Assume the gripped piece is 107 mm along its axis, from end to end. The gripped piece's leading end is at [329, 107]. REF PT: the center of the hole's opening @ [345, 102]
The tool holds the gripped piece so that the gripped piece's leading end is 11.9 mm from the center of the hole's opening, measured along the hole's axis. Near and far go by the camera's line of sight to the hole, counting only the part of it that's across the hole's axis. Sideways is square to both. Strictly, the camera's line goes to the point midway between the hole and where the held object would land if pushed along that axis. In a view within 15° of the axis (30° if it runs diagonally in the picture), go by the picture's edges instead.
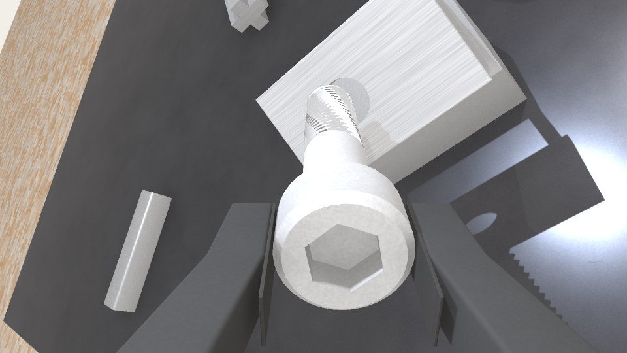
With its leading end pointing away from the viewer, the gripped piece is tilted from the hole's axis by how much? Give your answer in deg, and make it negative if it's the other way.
15

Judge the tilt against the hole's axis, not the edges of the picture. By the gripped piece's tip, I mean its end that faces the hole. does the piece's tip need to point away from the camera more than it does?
no

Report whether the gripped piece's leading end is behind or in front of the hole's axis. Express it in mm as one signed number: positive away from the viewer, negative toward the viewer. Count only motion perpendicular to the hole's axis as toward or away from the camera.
3.2

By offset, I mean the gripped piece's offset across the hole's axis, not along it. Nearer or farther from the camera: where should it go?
nearer

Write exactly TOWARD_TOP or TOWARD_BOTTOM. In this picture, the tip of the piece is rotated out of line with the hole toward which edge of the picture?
TOWARD_TOP

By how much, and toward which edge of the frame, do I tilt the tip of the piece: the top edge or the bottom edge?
17° toward the bottom edge

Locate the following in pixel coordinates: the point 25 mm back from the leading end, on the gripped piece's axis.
[331, 128]

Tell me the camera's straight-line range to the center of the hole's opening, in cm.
21.3 cm

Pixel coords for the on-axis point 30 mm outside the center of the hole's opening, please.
[322, 113]

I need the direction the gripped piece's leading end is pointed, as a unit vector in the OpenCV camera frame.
[0.00, -0.43, 0.90]

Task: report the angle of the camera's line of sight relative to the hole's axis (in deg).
19

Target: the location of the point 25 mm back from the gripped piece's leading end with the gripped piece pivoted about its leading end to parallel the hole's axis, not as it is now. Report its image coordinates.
[307, 117]

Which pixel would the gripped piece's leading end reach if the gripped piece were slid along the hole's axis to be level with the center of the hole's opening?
[338, 103]
